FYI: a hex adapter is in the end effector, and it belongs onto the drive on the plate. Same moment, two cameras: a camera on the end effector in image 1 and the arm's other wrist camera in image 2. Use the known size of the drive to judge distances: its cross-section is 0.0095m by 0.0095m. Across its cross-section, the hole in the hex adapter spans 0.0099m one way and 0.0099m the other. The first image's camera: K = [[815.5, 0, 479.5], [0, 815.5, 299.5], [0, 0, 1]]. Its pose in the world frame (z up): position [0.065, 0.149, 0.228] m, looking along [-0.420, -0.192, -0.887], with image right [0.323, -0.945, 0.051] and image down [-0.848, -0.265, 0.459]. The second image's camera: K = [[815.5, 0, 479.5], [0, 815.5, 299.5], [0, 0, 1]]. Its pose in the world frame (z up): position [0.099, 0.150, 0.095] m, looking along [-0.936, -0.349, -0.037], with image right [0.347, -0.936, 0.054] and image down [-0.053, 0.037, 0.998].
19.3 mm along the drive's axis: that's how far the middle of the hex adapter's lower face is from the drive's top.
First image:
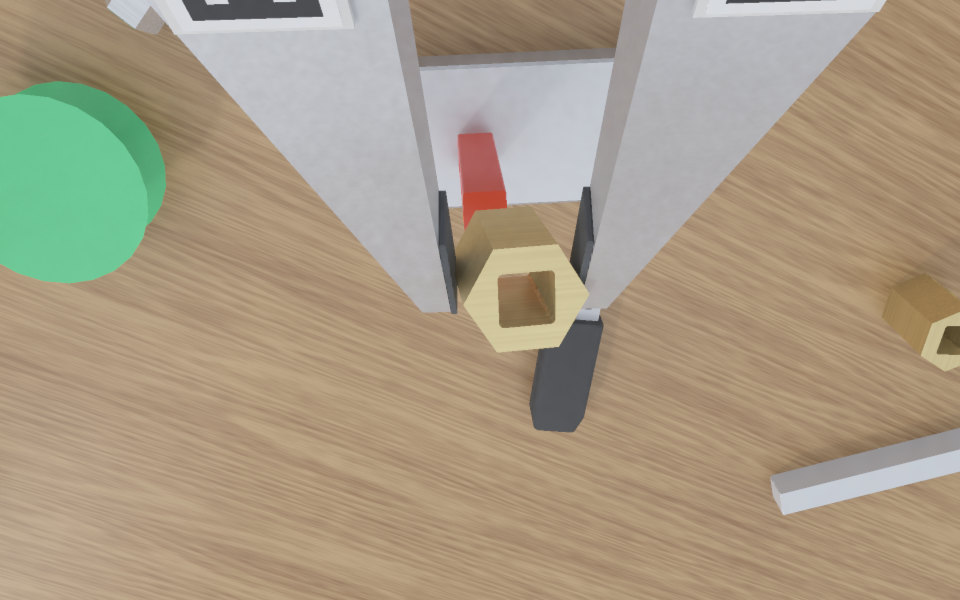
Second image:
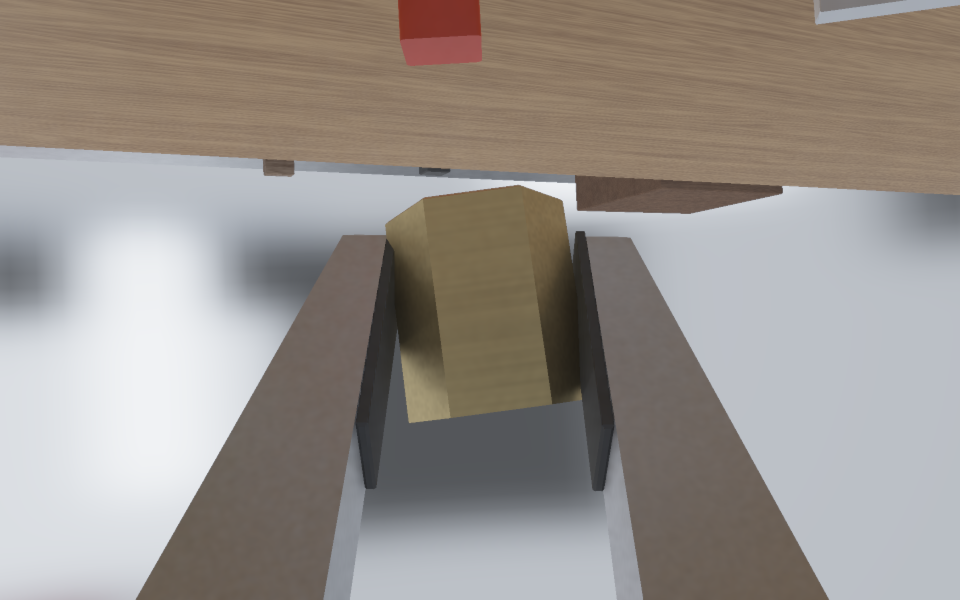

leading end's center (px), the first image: (504,254)

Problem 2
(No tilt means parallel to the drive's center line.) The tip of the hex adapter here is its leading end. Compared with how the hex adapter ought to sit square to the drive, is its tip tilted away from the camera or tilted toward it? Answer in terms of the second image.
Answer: Away from the camera

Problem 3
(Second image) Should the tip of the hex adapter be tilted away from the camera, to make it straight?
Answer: No
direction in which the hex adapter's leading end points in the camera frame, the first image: [-0.13, -0.37, 0.92]
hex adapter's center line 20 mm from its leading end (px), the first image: (522,290)
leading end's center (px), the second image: (473,210)
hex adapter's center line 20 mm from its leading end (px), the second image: (495,373)
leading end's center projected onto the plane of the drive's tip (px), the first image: (497,218)
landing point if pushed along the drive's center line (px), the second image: (465,54)
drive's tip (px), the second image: (442,51)
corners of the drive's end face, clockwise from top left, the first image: (462,192), (506,190), (507,231), (464,233)

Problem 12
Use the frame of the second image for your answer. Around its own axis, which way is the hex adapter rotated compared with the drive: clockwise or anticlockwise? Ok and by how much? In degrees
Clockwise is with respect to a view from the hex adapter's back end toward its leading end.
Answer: 0°
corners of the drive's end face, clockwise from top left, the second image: (399,39), (481,34), (482,61), (407,66)
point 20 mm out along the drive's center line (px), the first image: (491,249)
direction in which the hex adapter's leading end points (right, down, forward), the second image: [-0.13, -0.98, 0.13]
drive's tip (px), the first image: (485,212)

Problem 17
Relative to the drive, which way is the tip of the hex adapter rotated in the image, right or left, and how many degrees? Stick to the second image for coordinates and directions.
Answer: Left, 4 degrees

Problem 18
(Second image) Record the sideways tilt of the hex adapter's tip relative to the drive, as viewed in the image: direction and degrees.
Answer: Left, 4°

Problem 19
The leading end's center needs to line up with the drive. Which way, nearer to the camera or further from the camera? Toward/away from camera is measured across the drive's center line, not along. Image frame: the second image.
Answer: nearer

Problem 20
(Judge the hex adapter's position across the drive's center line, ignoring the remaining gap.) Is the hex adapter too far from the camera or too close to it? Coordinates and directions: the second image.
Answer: Too far from the camera, by 1.5 mm.

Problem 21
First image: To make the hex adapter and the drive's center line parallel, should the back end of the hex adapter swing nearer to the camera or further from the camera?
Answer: further

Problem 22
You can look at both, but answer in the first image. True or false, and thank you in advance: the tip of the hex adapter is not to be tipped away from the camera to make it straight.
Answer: True
